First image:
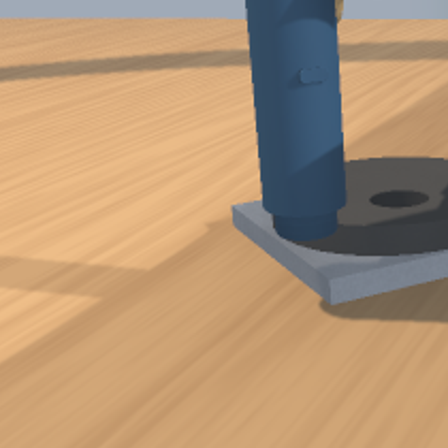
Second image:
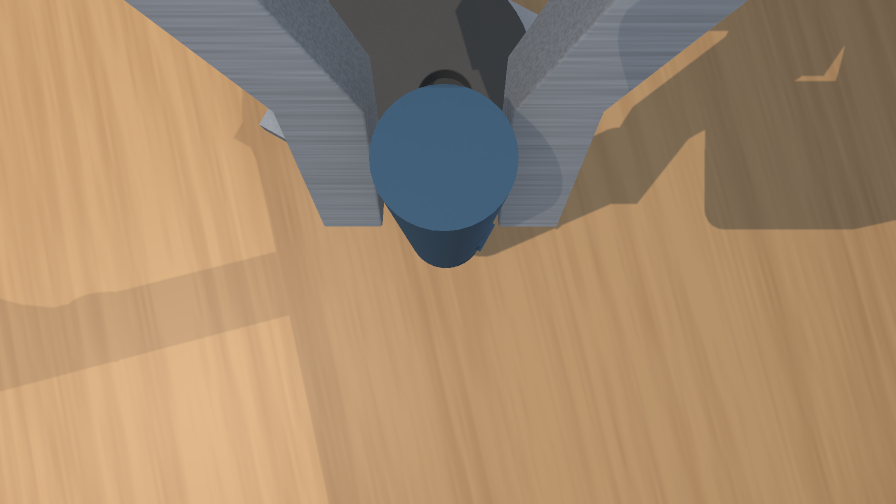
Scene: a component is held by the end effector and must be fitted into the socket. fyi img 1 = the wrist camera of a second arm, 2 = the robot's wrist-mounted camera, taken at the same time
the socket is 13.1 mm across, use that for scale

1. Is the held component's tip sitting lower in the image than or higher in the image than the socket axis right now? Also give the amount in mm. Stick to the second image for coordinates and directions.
Lower, 33.3 mm
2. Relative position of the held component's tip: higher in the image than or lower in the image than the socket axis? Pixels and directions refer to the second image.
Lower
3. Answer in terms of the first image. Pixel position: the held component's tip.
(307,230)
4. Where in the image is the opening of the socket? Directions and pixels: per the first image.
(399,198)
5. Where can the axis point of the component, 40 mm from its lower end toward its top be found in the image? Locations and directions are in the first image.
(292,19)
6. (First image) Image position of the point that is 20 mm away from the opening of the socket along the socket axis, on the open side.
(396,109)
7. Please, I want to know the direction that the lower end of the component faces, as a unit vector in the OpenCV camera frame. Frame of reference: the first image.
[0.03, 0.94, 0.33]
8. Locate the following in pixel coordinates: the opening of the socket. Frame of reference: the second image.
(445,96)
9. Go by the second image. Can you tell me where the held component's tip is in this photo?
(446,234)
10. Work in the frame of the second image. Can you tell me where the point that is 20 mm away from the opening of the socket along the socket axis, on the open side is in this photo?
(444,63)
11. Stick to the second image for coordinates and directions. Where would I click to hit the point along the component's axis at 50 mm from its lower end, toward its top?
(444,196)
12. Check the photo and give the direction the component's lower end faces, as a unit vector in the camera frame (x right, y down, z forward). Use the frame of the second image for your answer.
[0.00, 0.08, 1.00]
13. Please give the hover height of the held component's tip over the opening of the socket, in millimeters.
2.8 mm
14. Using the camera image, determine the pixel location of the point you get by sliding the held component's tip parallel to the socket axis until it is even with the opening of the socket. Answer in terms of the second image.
(446,235)
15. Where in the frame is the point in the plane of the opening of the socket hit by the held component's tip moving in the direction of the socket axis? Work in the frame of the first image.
(308,244)
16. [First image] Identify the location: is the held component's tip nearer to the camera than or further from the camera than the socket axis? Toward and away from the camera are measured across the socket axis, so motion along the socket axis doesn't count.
Nearer
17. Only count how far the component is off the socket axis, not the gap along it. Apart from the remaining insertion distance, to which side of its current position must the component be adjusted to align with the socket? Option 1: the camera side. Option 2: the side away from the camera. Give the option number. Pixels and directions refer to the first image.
2
